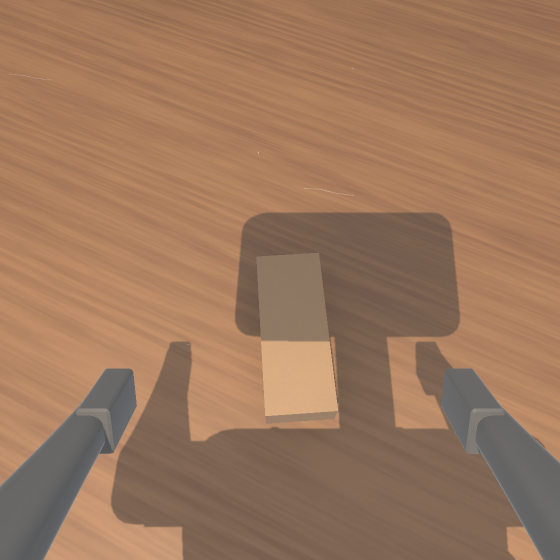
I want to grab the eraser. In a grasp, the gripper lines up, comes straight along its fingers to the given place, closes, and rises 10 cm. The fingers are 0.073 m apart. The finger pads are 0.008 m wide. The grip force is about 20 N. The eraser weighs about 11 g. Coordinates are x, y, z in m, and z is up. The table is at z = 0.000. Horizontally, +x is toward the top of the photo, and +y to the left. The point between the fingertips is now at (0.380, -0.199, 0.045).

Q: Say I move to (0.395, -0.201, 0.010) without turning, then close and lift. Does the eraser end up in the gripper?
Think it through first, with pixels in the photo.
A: Open fingertips: (178, 367) and (410, 367)
Their height above the table: 0.010 m
Way in: clear.
The fingers overlap it by 0.006 m from their tips.
Width at the pads: 0.021 m
Once gripped, the pads press on it head-on.
Weight: about 11 g
Center of mass: (293, 334)
The pads can hold that.
Answer: Yes.

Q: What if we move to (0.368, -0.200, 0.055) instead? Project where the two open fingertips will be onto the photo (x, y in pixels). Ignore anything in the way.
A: (121, 435) and (469, 435)

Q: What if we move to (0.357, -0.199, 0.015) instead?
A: (153, 499) and (422, 499)
